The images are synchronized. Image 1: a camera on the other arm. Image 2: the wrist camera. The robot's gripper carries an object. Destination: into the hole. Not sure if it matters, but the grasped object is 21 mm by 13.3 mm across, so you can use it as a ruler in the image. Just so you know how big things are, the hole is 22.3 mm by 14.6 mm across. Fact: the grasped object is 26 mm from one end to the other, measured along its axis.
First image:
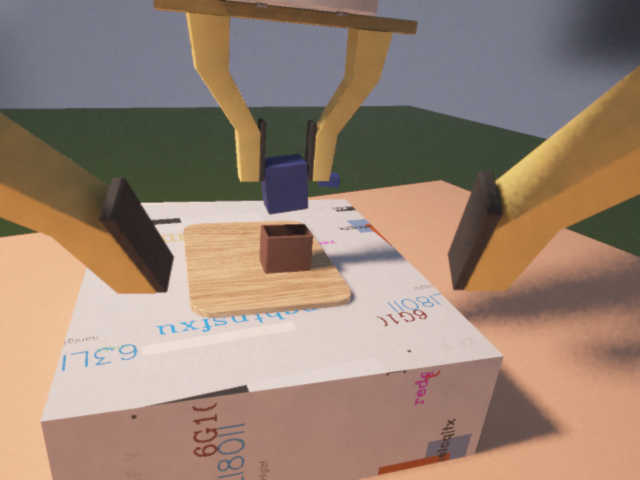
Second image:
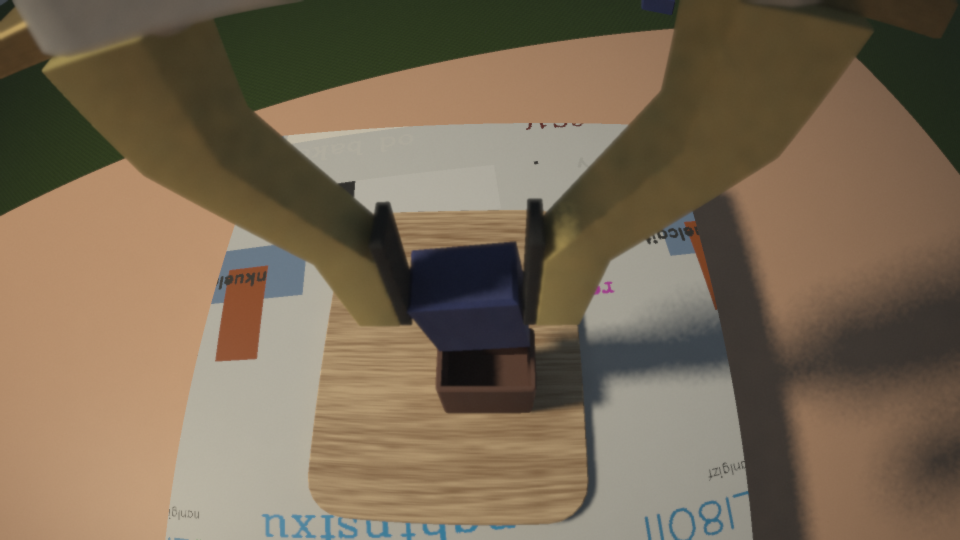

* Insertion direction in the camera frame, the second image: [0.04, 0.52, 0.85]

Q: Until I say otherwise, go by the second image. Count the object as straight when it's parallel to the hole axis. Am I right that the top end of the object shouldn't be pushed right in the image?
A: No

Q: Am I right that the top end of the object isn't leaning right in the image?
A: Yes

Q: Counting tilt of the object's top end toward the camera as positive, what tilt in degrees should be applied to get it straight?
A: -4°

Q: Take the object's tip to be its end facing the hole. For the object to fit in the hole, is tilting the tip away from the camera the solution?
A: No
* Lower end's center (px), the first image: (285, 207)
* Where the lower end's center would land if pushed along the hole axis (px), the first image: (284, 226)

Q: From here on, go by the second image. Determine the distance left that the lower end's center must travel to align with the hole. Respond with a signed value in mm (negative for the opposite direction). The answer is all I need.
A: 0.4

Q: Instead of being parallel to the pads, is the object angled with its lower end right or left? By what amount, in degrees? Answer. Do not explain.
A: 8° right
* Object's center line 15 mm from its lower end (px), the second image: (472, 298)
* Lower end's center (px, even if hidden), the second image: (484, 323)
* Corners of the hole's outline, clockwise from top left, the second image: (442, 332), (529, 331), (531, 385), (440, 386)
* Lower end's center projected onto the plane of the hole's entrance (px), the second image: (486, 342)
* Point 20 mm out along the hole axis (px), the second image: (483, 324)
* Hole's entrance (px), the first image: (286, 230)
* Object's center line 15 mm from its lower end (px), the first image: (284, 180)

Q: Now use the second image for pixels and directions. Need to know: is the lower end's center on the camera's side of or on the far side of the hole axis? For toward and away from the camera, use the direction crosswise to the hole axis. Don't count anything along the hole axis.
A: Far side

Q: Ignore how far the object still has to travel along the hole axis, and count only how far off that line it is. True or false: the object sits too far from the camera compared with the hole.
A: True
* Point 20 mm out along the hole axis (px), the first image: (288, 194)

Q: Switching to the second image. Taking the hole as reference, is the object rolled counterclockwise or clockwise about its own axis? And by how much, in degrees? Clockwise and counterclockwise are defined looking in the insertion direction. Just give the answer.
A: 0°
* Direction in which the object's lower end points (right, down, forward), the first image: [0.02, 0.86, 0.51]
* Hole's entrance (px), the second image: (485, 358)
